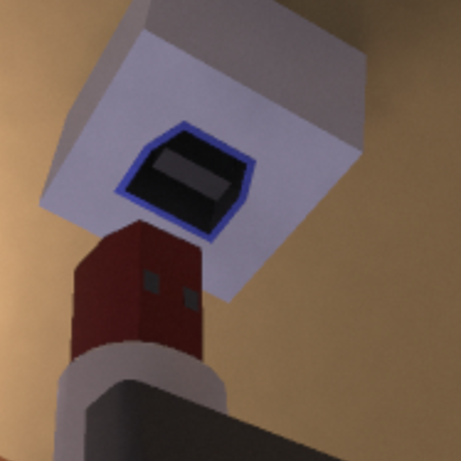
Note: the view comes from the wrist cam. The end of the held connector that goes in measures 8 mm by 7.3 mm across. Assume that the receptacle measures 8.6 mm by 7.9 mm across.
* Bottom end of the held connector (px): (143,258)
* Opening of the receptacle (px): (190,180)
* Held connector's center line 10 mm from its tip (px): (142,363)
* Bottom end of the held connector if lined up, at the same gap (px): (173,269)
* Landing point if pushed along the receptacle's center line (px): (162,170)
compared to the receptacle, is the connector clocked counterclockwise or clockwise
clockwise
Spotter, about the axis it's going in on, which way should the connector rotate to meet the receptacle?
Counterclockwise
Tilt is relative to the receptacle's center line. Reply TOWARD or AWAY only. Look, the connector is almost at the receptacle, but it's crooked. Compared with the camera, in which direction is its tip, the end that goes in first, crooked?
TOWARD
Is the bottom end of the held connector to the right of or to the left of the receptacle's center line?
Left
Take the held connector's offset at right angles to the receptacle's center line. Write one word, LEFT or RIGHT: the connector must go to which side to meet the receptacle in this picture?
RIGHT
